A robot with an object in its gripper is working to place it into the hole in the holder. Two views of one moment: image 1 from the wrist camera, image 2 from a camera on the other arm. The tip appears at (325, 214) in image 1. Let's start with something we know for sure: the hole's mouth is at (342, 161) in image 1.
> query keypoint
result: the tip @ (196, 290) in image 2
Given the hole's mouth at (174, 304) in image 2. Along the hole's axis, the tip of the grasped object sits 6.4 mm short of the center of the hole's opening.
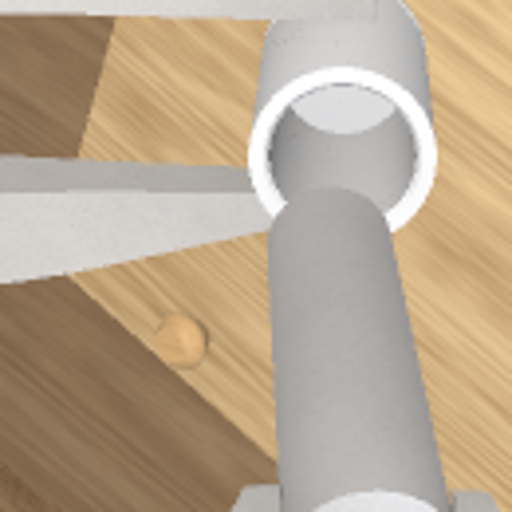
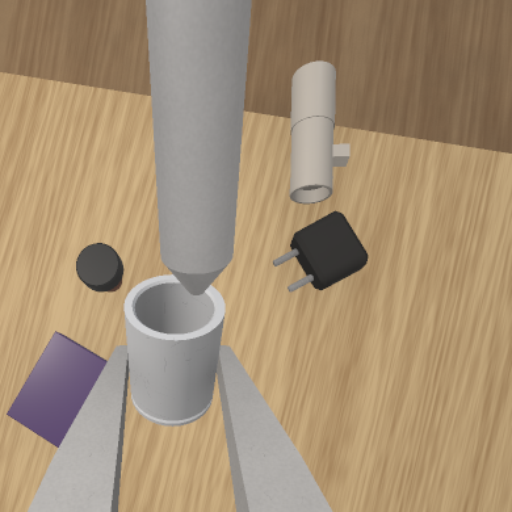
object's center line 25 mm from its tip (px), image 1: (335, 294)
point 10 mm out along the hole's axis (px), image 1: (342, 192)
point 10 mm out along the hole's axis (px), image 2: (175, 275)
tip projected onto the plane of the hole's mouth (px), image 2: (194, 309)
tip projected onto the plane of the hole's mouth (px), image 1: (325, 194)
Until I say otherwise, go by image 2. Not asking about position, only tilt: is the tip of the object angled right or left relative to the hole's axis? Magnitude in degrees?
3° right
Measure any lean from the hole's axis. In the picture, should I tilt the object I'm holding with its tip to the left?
Yes
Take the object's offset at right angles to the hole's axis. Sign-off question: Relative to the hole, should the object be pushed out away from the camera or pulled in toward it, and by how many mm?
Out away from the camera, 2 mm
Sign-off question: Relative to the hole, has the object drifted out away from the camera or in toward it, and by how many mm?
In toward the camera, 2 mm
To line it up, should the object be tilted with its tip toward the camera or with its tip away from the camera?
Tilt it 4° with its tip away from the camera.
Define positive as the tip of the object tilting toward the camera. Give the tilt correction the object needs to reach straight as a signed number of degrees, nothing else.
-4
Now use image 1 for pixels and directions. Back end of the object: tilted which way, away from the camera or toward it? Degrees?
Toward the camera, 3°
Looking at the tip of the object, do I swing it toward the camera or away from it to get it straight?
Toward
